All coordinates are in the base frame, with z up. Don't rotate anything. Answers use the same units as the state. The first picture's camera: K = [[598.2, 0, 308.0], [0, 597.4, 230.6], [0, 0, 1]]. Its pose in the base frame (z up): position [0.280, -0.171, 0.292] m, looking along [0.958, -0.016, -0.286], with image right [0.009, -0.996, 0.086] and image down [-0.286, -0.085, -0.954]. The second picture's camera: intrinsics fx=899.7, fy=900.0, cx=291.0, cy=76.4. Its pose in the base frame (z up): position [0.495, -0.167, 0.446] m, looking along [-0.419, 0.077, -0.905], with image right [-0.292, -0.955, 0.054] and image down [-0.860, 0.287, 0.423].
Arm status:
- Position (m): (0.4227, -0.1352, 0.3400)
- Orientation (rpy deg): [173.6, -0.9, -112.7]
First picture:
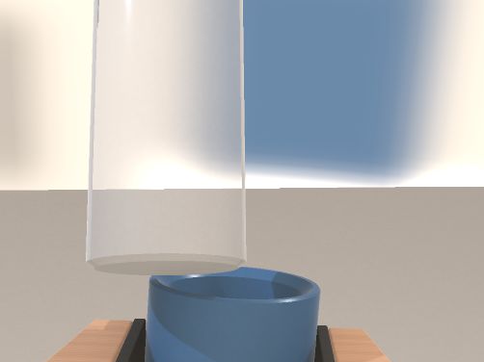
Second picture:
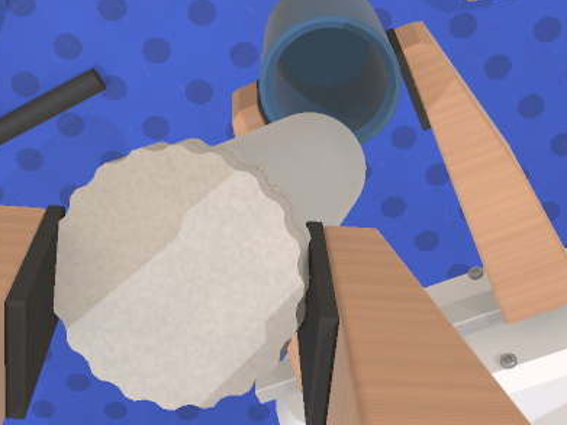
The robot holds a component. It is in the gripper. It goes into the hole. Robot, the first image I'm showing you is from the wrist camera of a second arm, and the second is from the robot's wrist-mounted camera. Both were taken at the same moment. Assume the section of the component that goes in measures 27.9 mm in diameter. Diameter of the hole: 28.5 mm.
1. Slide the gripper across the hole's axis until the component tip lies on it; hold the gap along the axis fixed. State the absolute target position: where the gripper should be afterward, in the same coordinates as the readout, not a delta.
(0.4400, -0.1458, 0.3369)

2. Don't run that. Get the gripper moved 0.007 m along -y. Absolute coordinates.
(0.4227, -0.1422, 0.3400)
